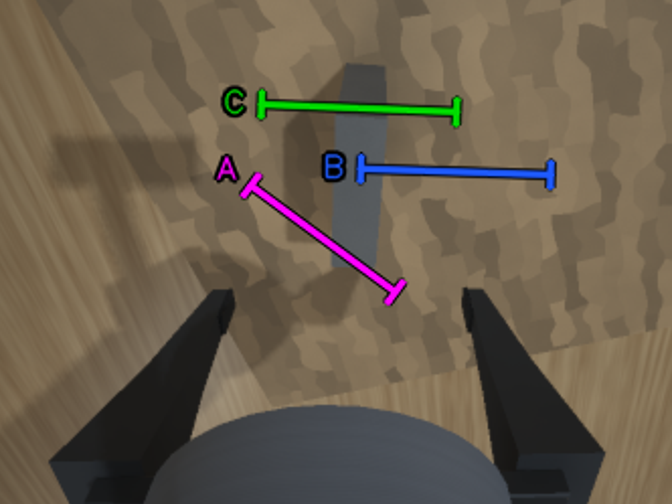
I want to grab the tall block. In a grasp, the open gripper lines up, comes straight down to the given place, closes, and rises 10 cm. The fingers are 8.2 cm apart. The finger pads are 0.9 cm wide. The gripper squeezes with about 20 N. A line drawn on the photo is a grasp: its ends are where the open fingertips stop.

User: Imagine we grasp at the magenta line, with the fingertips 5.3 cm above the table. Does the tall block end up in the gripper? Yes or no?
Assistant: No
